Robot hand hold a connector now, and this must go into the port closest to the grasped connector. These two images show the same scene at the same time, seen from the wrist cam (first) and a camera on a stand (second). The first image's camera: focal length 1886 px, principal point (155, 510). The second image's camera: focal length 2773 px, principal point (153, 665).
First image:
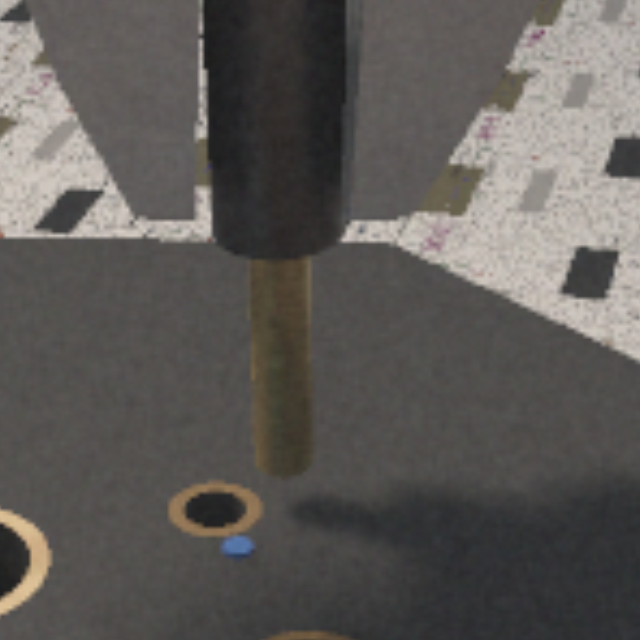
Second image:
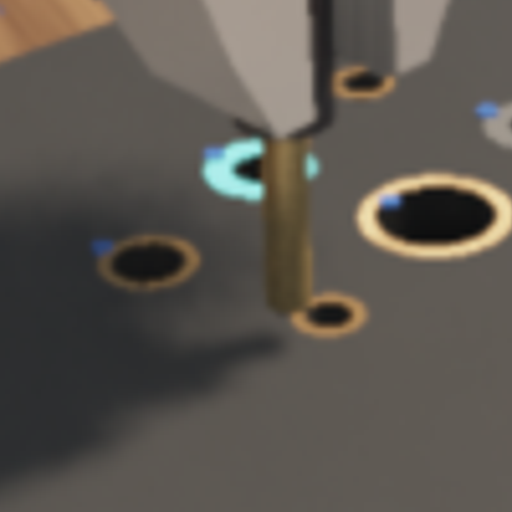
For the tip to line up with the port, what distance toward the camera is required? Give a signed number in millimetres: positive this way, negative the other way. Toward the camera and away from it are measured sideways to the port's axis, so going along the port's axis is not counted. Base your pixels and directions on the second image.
-3.4
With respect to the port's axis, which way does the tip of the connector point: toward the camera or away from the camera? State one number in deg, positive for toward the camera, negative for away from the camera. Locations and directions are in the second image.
+1
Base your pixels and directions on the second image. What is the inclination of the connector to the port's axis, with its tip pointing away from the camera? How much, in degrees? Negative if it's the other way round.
-1
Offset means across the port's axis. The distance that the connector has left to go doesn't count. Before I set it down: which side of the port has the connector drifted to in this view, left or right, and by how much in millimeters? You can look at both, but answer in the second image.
Left, 3.4 millimeters
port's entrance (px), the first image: (215, 509)
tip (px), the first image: (284, 467)
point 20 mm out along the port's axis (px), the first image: (207, 250)
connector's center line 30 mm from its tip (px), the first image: (274, 46)
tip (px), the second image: (288, 307)
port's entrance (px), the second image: (328, 315)
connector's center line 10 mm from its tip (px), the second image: (285, 203)
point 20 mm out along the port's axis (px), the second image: (322, 108)
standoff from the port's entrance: 3.1 mm
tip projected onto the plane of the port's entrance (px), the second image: (290, 338)
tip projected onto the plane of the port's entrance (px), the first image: (284, 505)
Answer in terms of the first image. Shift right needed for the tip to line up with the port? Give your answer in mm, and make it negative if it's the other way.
-4.8
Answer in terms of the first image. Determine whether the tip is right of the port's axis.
yes
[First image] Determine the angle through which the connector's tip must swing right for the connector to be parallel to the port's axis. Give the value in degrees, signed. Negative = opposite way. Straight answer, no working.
-1
